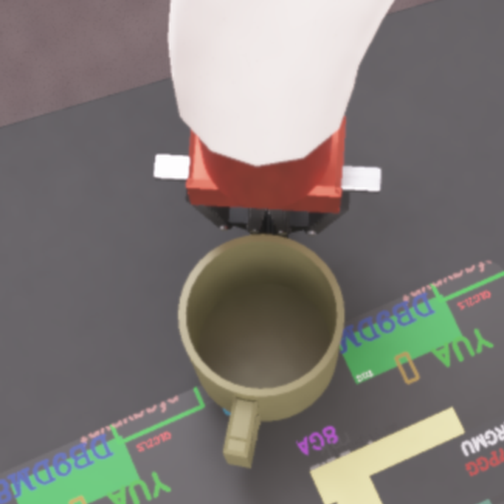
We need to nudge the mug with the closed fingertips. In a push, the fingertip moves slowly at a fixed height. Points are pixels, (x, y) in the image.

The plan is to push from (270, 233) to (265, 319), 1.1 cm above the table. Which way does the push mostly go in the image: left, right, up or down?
down

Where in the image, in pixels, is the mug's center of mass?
(261, 346)

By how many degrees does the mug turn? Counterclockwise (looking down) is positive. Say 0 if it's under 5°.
0
